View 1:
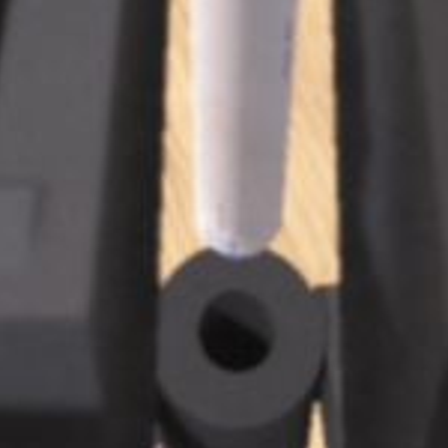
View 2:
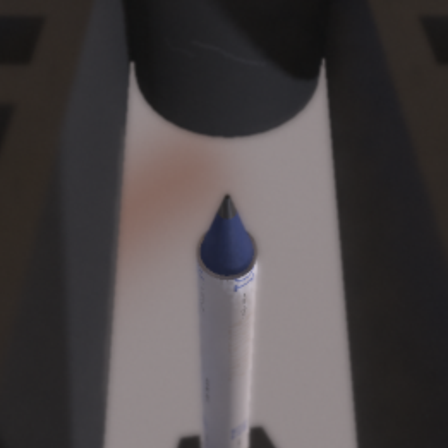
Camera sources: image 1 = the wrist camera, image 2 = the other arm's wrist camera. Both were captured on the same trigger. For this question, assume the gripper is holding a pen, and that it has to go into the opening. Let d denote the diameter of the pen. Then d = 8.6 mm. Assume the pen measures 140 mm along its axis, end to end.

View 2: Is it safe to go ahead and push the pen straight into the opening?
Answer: Not yet. Move the pen 1 mm away from the camera. Then push it straight in.
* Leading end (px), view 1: (238, 262)
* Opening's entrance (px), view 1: (236, 330)
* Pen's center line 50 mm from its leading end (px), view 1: (244, 19)
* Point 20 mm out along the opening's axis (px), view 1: (238, 260)
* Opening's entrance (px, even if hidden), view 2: (227, 63)
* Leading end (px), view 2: (227, 196)
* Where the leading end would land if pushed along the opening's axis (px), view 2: (229, 72)
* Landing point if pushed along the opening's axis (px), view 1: (236, 343)
